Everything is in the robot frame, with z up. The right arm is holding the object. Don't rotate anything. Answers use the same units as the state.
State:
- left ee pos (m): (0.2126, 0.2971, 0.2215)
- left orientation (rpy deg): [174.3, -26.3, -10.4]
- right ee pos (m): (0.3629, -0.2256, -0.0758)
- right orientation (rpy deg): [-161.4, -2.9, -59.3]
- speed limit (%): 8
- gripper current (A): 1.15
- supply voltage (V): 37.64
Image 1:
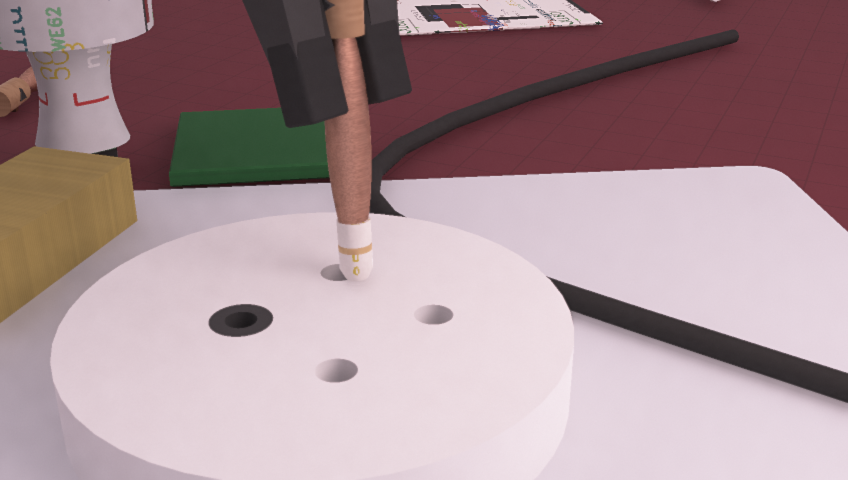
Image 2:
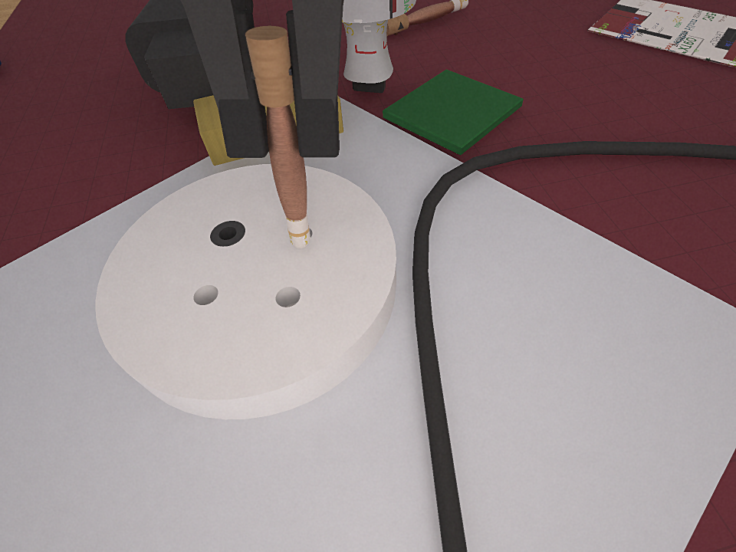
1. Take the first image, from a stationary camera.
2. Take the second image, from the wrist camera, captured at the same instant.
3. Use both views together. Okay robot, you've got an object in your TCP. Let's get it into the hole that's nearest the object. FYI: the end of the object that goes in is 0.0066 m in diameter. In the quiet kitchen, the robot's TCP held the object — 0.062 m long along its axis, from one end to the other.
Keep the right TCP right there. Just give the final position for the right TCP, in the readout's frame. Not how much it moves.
(0.3629, -0.2256, -0.0758)
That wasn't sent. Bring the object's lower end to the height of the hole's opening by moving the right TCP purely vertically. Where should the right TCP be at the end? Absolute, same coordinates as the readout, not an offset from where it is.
(0.3629, -0.2256, -0.0762)
